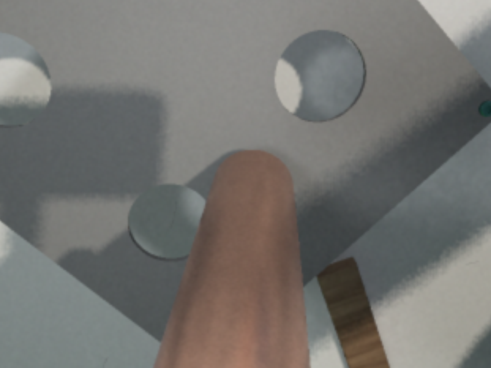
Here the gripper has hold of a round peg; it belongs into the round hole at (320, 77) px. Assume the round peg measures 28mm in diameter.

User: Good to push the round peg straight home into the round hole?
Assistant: Not yet. Tilt the round peg's tail end 8° right, pivoting on its leading end. Shift the round peg 24.0 mm right and 36.5 mm up in the image. Then slide it straight in.
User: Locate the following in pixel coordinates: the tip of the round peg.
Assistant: (252, 188)
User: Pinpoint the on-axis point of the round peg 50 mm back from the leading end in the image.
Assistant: (244, 263)
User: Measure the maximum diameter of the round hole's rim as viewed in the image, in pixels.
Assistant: 95 px
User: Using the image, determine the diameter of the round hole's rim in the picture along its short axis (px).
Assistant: 88 px
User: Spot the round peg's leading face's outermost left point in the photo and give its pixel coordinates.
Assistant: (212, 186)
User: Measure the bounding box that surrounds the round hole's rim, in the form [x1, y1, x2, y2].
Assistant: [275, 30, 366, 121]
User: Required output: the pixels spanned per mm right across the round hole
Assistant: 2.9
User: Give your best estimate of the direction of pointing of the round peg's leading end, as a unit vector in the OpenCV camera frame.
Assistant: [0.09, -0.33, 0.94]
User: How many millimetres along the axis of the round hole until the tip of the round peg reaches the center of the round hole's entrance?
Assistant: 10.0 mm
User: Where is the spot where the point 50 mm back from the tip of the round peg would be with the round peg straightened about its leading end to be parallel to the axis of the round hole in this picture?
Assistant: (272, 259)
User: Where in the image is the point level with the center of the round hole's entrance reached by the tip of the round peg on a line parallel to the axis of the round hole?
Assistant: (250, 178)
